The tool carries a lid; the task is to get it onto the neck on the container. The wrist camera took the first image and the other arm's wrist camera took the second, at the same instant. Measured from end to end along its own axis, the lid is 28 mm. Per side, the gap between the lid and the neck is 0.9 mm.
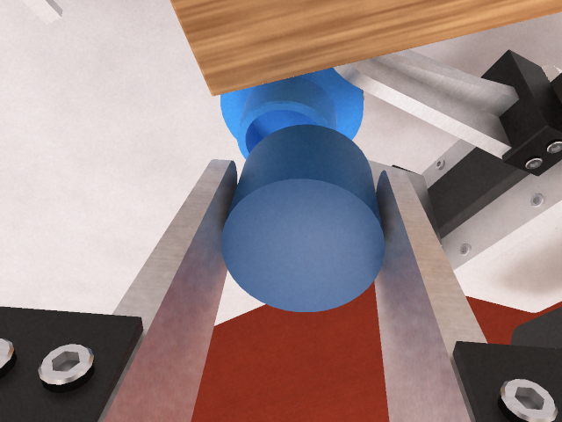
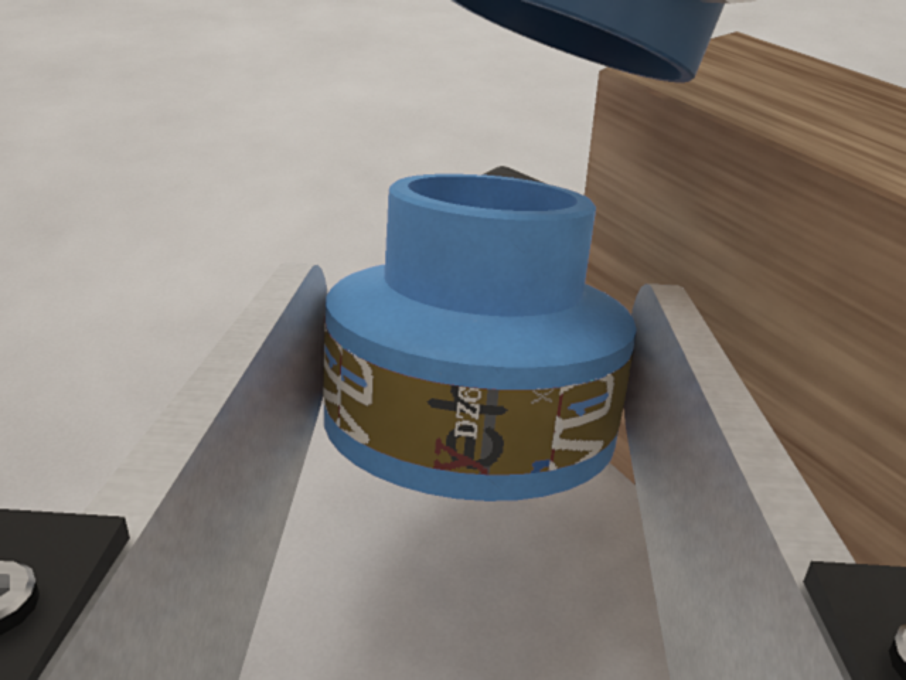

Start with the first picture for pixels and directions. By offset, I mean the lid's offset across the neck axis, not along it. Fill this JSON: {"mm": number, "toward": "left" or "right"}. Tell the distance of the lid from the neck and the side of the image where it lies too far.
{"mm": 7.3, "toward": "right"}
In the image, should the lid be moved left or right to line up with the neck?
Left
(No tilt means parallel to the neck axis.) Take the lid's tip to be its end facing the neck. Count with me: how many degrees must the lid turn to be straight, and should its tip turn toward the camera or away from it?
15.3 degrees, toward the camera.
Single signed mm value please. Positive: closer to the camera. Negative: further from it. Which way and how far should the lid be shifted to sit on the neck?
-4.3
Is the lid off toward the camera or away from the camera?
toward the camera
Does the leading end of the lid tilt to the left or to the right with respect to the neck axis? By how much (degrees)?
0.5° left
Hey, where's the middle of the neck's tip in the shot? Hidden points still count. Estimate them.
[285, 144]
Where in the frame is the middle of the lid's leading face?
[306, 186]
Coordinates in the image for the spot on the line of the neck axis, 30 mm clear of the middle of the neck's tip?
[273, 218]
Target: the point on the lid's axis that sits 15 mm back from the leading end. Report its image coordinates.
[304, 217]
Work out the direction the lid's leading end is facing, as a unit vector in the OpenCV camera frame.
[0.07, -0.52, 0.85]
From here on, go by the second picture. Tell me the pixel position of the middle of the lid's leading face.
[563, 35]
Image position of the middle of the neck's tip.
[492, 192]
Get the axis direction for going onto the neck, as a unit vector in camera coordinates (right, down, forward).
[-0.09, 0.93, 0.36]
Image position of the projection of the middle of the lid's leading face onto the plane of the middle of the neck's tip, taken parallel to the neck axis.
[542, 203]
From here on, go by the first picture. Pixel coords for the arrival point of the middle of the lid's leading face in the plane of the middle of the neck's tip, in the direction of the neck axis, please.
[312, 135]
